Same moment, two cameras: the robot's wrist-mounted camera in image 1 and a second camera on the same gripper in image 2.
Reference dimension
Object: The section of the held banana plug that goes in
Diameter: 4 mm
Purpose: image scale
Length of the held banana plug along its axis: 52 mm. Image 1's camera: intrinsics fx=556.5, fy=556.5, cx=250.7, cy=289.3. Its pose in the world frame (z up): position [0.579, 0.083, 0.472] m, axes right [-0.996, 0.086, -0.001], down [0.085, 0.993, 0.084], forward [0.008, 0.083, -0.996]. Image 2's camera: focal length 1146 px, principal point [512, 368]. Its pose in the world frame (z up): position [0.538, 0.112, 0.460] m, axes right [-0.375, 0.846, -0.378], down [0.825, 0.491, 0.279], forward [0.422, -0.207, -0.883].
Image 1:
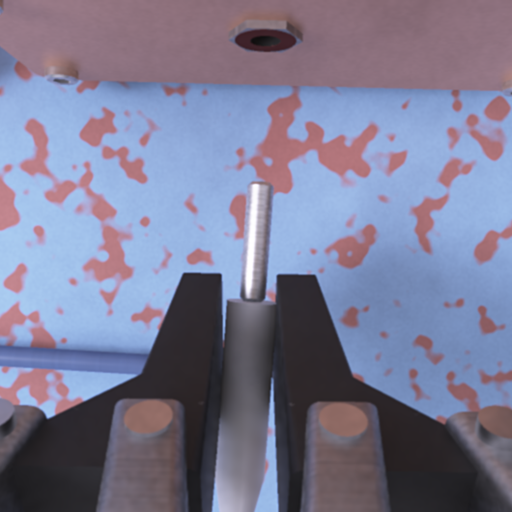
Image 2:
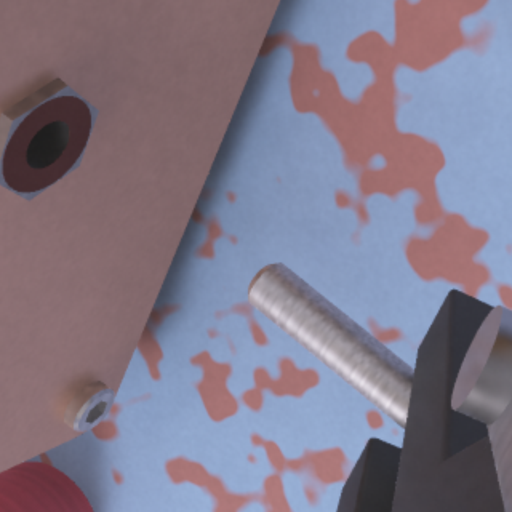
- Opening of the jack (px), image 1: [265, 41]
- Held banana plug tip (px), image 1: [261, 182]
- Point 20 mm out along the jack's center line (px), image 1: [261, 183]
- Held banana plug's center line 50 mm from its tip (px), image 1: [237, 503]
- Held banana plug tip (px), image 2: [260, 278]
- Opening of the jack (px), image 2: [48, 144]
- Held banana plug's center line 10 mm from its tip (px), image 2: [358, 358]
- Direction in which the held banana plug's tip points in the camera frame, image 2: [-0.78, -0.62, 0.14]
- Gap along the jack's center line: 19.4 mm
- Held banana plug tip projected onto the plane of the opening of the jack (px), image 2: [75, 141]
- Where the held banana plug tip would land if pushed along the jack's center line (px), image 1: [264, 48]
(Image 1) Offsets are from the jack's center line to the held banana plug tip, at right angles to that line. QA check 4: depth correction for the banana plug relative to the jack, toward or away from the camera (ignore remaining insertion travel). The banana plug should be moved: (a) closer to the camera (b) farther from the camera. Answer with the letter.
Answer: a
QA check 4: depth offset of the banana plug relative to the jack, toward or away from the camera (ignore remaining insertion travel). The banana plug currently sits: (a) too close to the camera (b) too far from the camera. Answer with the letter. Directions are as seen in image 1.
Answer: b
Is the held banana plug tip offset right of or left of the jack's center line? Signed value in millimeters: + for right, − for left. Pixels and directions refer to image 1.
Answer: -0.1
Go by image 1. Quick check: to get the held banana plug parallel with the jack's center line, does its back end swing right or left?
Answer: Right
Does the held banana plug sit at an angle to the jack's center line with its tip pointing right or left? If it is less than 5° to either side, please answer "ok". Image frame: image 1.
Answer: ok
